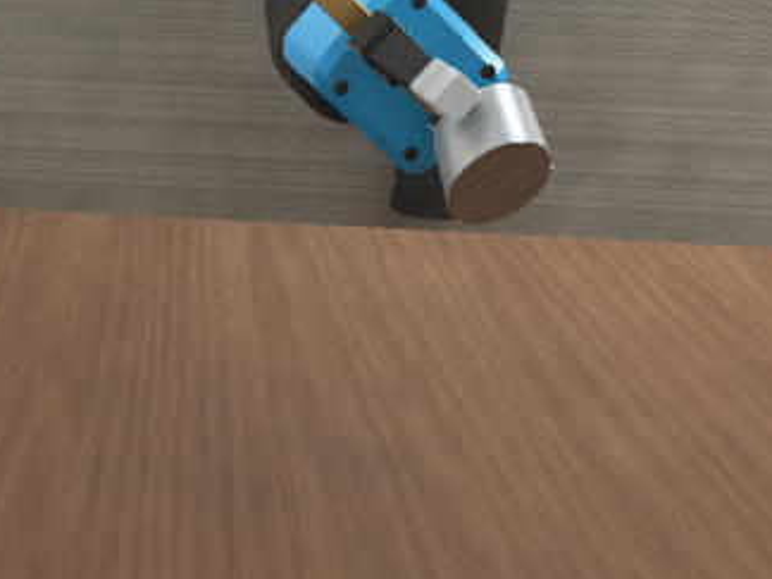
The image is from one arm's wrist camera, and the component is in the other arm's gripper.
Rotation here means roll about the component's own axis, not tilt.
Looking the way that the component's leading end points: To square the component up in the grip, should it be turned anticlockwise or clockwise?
Clockwise
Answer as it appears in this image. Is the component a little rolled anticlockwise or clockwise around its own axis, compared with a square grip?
Clockwise
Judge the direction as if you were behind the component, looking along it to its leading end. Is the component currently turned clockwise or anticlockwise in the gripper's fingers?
Anticlockwise
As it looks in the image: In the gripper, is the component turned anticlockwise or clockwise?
Clockwise
